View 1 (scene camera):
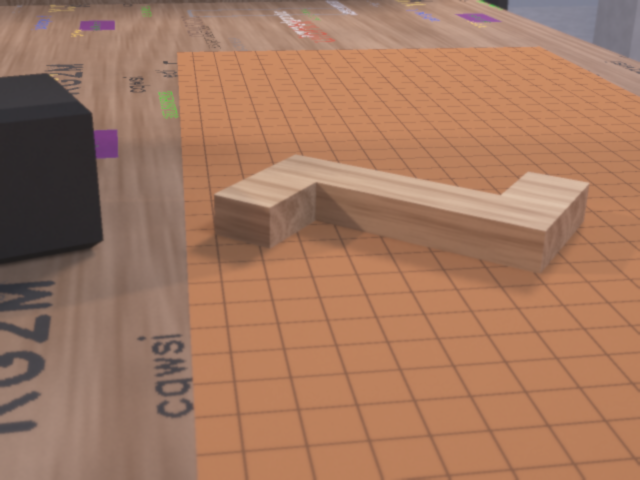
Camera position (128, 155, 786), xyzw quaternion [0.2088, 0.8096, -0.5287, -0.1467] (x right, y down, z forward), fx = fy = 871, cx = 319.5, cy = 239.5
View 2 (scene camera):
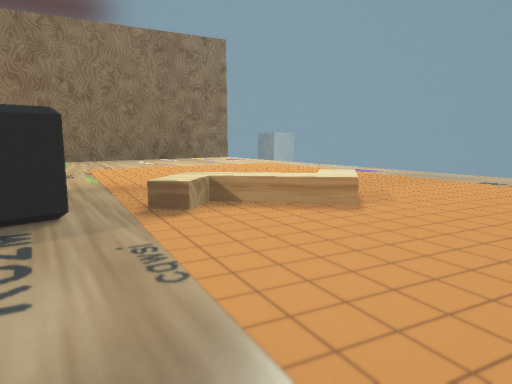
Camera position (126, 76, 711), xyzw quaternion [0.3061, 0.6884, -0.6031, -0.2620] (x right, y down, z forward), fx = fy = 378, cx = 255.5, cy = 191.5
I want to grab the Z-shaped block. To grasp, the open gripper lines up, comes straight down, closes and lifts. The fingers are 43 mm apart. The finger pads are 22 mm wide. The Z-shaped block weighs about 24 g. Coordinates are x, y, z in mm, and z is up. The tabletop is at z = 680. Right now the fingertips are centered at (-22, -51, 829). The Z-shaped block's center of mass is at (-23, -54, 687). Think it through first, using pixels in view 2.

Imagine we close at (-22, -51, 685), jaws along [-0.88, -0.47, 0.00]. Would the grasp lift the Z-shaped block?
Open fingertips: (258, 195) and (276, 185)
Their height above the table: 5 mm
Way in: clear.
The fingers overlap it by 8 mm from their tips.
Width at the pads: 19 mm
Once gripped, the pads press on it head-on.
Weight: about 24 g
Center of mass: (264, 186), 3 mm horizontally from the middle of where it's gripped
The pads can hold that.
Answer: Yes
